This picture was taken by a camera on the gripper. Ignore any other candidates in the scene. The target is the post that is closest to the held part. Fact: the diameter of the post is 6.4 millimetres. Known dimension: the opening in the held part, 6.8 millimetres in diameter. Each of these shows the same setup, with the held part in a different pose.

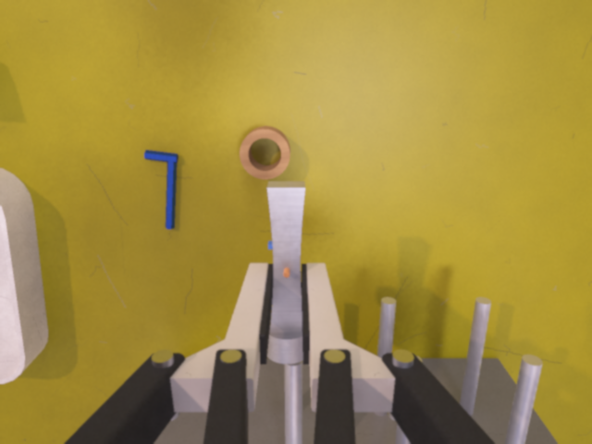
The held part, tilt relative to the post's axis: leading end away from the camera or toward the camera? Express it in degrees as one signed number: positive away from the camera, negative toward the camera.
0

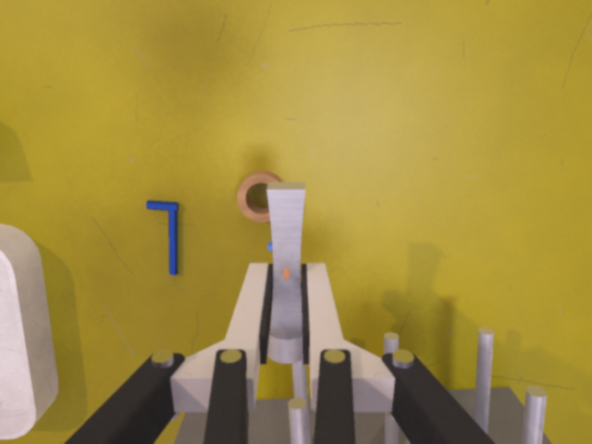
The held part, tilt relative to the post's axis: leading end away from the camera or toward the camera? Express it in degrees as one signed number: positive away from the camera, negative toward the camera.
+6

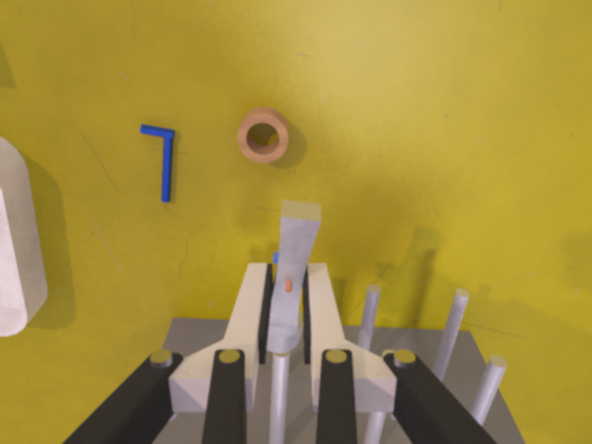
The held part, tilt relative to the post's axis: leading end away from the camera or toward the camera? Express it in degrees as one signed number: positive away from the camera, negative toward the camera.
+11

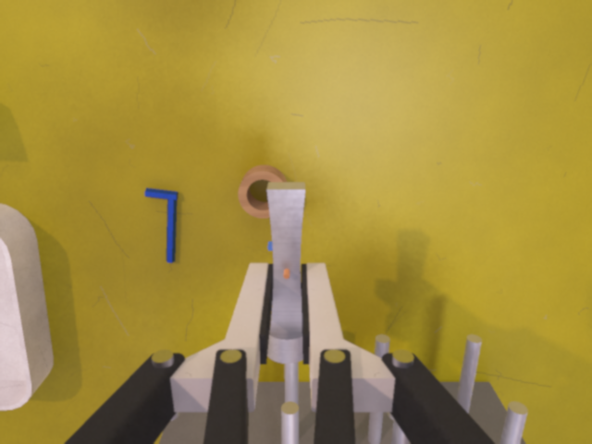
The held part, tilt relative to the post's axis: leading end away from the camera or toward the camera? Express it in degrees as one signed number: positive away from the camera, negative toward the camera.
0

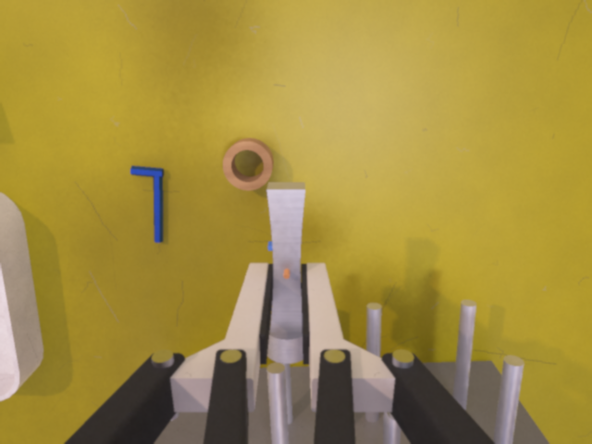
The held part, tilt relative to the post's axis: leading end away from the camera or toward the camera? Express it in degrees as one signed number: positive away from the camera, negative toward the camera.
+3

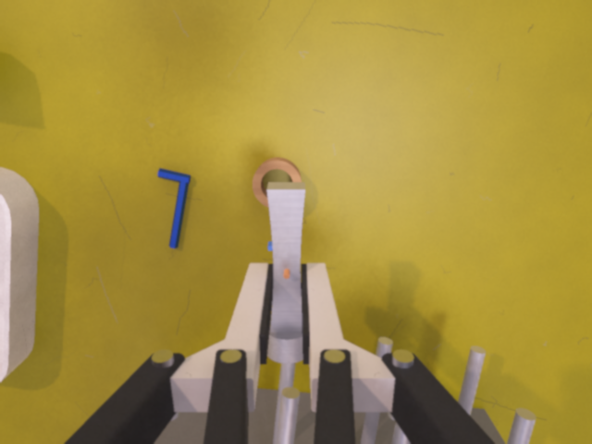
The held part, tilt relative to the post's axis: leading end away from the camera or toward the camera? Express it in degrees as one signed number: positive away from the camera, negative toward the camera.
+6

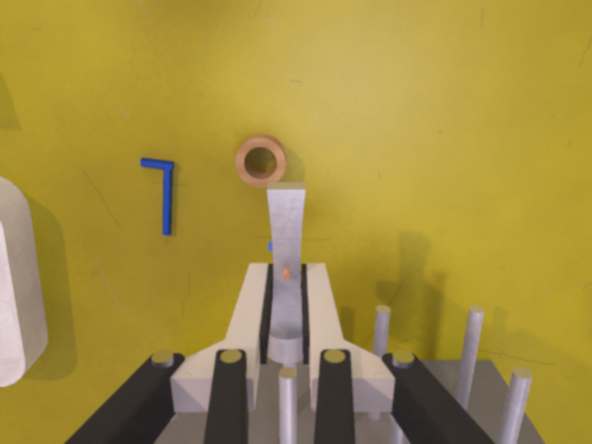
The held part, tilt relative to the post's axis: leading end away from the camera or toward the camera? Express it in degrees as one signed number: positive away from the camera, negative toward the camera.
0

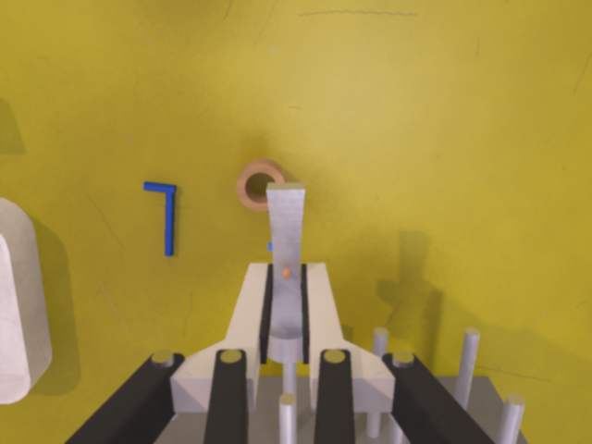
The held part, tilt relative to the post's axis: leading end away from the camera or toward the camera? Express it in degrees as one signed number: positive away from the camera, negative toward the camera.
0
